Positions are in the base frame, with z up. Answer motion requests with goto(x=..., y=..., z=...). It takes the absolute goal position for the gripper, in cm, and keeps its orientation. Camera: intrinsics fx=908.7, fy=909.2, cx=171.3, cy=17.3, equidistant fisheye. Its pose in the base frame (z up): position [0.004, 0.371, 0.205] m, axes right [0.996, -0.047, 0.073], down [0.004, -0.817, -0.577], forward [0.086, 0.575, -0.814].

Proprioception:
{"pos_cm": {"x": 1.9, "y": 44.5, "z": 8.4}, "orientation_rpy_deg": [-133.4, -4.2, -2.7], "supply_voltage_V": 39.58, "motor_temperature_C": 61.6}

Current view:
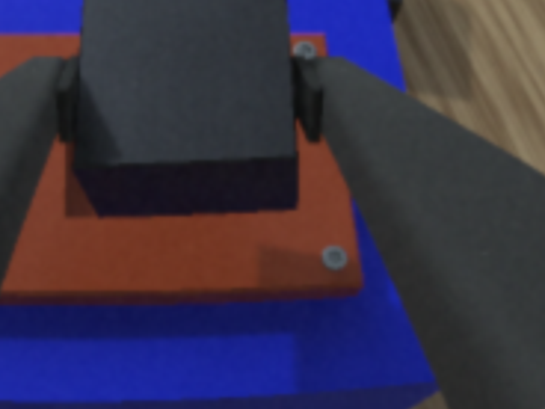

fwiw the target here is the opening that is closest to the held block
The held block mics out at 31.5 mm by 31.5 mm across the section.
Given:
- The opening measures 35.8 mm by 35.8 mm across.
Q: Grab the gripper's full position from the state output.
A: {"x": 1.9, "y": 44.5, "z": 8.4}
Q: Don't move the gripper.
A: goto(x=1.9, y=44.5, z=8.4)
